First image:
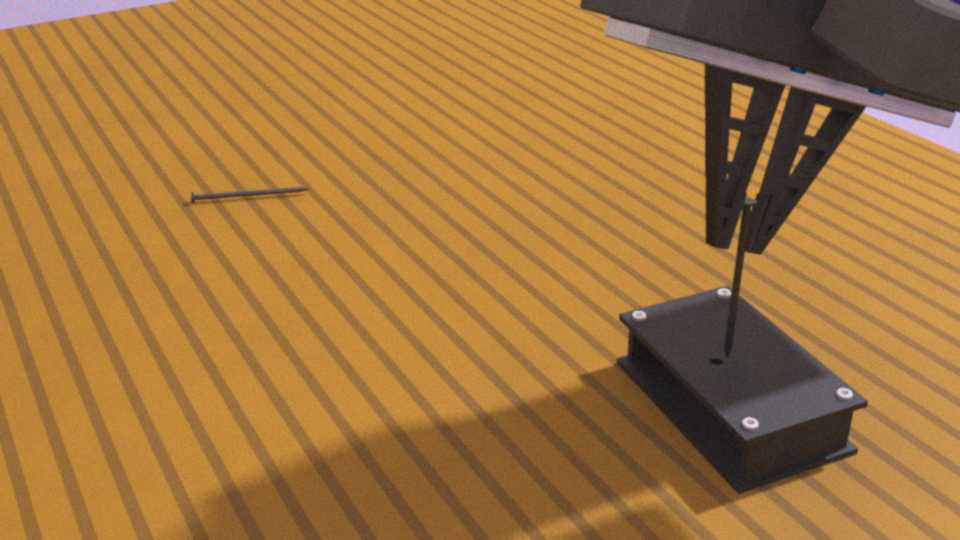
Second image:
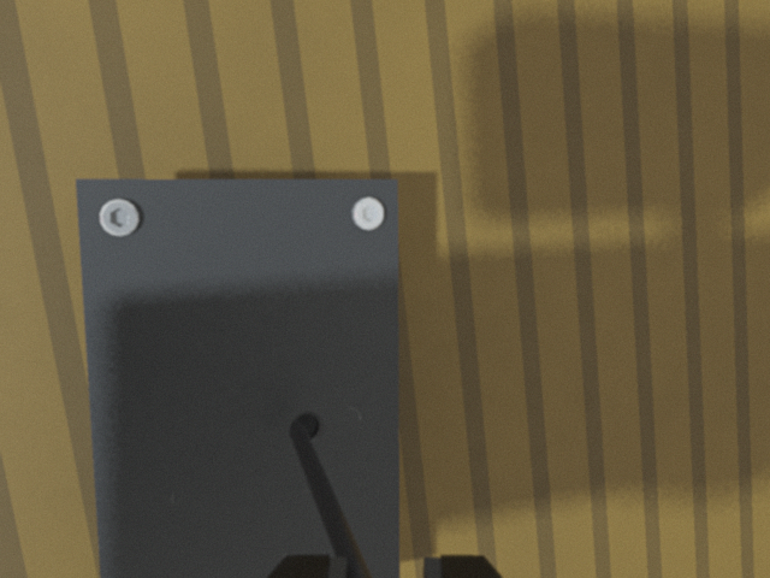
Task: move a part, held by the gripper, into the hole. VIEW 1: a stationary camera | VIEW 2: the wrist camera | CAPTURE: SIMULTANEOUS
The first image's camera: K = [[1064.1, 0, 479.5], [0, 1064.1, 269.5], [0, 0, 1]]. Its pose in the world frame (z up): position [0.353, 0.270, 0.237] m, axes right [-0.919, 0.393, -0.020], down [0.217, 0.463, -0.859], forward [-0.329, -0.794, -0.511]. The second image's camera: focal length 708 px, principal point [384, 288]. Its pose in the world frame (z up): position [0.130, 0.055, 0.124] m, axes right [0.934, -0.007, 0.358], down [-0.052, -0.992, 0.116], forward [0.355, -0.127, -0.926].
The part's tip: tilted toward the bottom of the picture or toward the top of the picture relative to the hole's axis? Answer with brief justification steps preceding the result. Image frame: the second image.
Tip at [293, 421]
30 mm back along its center line: [332, 515]
If it were straight, that would be at [351, 492]
The difference has a component of 20.8 px toward the bottom of the picture
At about 7.84 px/mm, that's 20.8 / 7.84 = 2.7 mm
Its tail end leans asin(2.7 / 30) = 5° that way, so its tip points toward the top of the picture
=> Up
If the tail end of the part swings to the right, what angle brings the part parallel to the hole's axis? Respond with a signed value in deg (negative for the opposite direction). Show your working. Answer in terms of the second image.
Tip at [293, 421]
30 mm back along its center line: [332, 515]
If it were straight, that would be at [351, 492]
The difference has a component of 19.6 px to the left
At about 7.94 px/mm, that's 19.6 / 7.94 = 2.5 mm
Its tail end leans asin(2.5 / 30) = 5° that way, so its tip points to the right
=> 5
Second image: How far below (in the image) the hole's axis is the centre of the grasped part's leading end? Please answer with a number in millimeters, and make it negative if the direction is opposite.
-1.9
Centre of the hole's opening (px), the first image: [716, 360]
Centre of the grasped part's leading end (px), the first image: [726, 358]
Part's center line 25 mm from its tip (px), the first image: [735, 295]
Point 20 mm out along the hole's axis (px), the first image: [722, 313]
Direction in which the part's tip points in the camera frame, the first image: [-0.02, 0.91, 0.41]
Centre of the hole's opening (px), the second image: [307, 428]
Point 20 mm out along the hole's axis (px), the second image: [344, 471]
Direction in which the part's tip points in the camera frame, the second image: [-0.28, -0.21, 0.94]
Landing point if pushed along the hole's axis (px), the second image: [291, 419]
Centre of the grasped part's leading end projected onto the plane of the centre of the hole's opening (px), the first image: [726, 361]
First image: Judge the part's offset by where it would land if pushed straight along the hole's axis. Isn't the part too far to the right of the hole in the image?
Yes
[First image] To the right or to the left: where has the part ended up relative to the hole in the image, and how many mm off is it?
To the right, 3.2 mm
